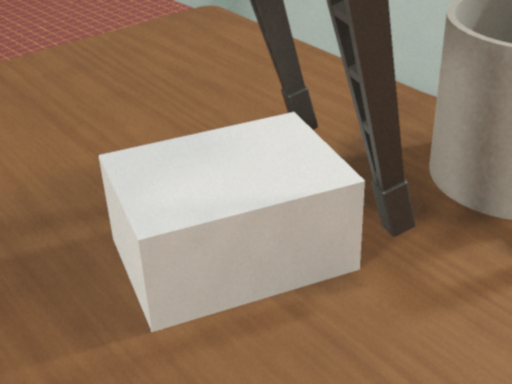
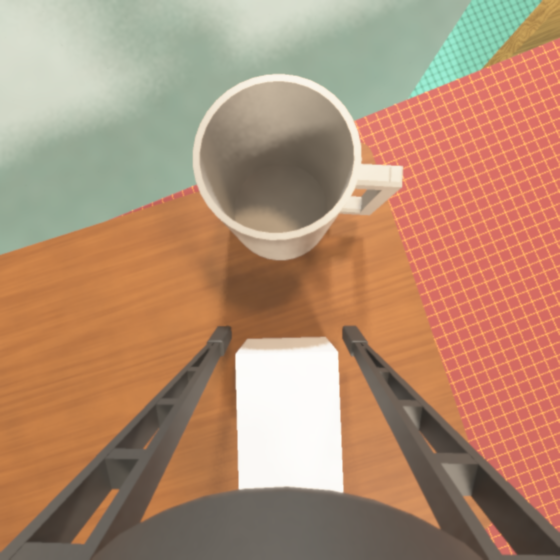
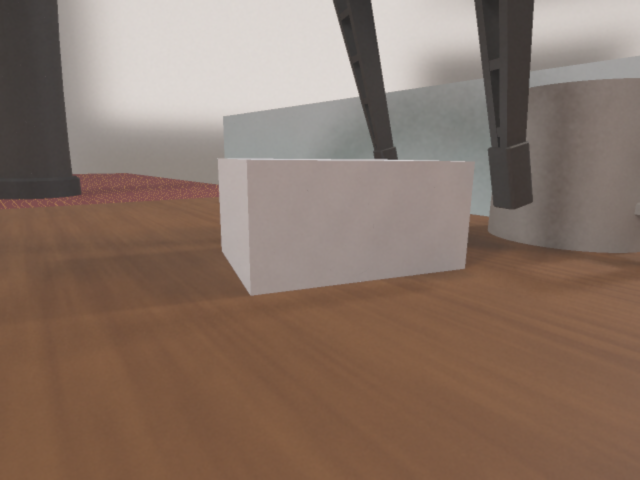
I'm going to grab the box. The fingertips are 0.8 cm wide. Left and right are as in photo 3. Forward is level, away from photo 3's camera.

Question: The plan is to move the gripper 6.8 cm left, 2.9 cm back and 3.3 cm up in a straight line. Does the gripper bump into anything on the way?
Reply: No
